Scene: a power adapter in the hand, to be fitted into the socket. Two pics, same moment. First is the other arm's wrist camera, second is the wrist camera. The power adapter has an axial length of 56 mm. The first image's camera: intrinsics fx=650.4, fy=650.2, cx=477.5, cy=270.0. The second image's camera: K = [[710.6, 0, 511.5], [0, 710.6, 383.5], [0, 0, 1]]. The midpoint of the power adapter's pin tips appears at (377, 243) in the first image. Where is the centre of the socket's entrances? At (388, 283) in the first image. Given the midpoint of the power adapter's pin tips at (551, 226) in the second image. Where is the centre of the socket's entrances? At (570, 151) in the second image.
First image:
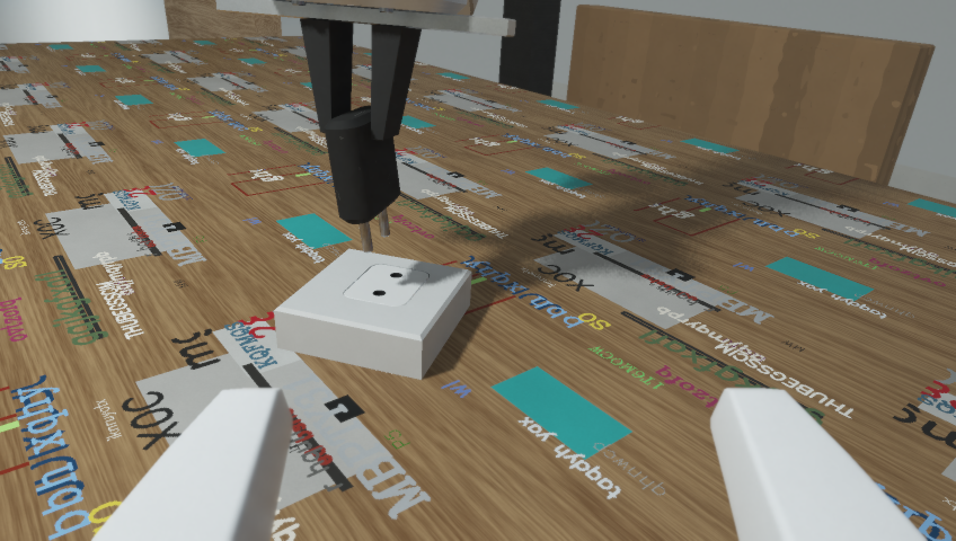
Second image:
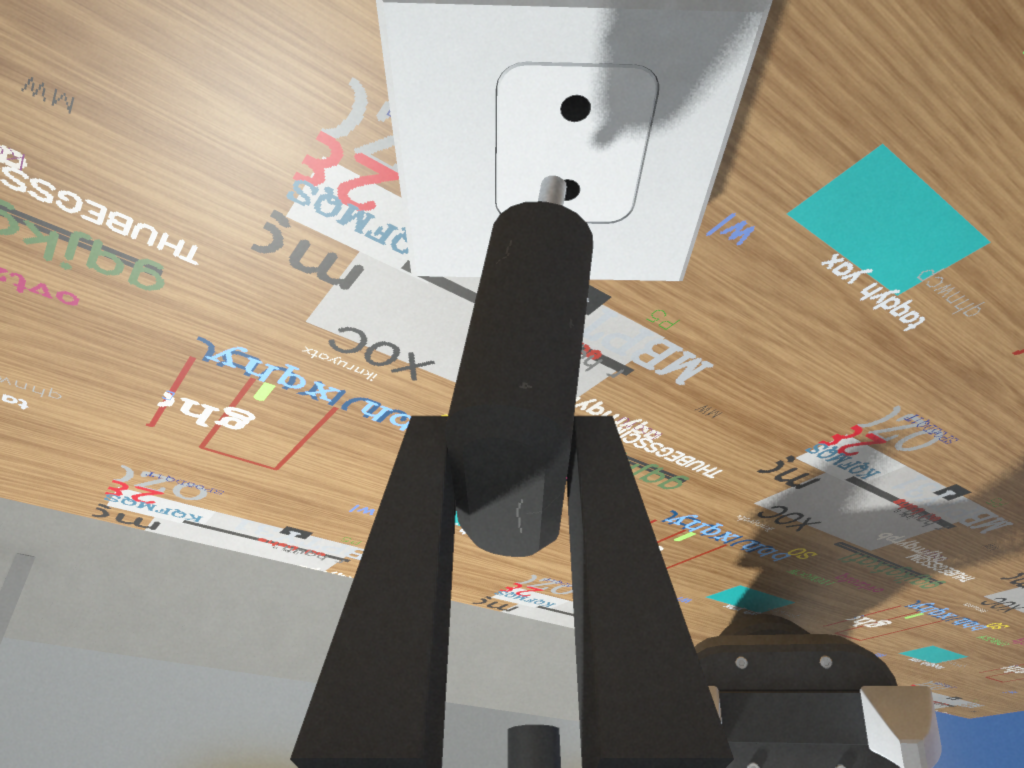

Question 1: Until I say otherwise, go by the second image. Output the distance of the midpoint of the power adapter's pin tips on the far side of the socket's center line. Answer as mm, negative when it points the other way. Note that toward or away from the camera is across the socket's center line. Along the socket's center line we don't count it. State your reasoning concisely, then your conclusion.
The second image: tip at (551, 226), socket at (570, 151)
The first image: tip at (377, 243), socket at (388, 283)
Let g be the gap along the axis, d the offset away from the second image's camera, and s the offset to the right in the second image
s ≈ -4.5 mm
In the second image it looks 12.5 mm out along the axis: 0.6 g + 0.8 d + 0.02 s = 12.5
In the first image it looks 17.7 mm out along the axis: 0.89 g - 0.44 d - 0.13 s = 17.7
Solving: g = 19.7 mm, d = 1.0 mm
=> 1.0

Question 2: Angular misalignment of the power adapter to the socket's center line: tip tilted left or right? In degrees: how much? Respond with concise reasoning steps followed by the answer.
Tip at (551, 226)
50 mm back along its center line: (511, 465)
If it were straight, that would be at (561, 470)
The difference has a component of 49.5 px left
At about 7.06 px/mm, that's 49.5 / 7.06 = 7.0 mm
Its tail end leans asin(7.0 / 50) = 8° that way, so its tip points right
=> Right, 8°

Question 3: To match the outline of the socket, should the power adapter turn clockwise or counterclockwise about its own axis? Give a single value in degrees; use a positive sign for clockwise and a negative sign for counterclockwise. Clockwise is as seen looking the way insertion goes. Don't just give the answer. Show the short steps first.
Across its tip, its midline runs from (539, 225) to (562, 227)
Matched to the socket, that would run from (540, 224) to (562, 227)
So it's rolled about 1° counterclockwise
=> 1

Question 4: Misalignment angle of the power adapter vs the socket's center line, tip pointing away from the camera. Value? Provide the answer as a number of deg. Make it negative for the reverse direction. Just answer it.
2

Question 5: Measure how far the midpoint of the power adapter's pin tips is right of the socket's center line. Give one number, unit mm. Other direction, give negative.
-4.5

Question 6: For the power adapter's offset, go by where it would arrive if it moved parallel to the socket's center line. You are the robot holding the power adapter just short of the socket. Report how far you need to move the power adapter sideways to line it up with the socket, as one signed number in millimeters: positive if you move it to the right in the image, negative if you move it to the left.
+4.5 mm

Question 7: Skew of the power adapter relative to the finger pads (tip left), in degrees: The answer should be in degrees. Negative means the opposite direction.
-8
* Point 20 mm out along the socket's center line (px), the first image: (387, 243)
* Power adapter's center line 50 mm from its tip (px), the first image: (359, 128)
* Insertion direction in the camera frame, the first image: [-0.05, 0.90, 0.43]
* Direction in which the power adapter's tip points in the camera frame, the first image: [0.08, 0.92, 0.39]
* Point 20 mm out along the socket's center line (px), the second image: (575, 221)
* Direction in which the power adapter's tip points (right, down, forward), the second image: [0.14, -0.80, 0.58]
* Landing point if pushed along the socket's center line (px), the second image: (548, 157)
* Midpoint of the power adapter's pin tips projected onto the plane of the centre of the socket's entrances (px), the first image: (377, 283)
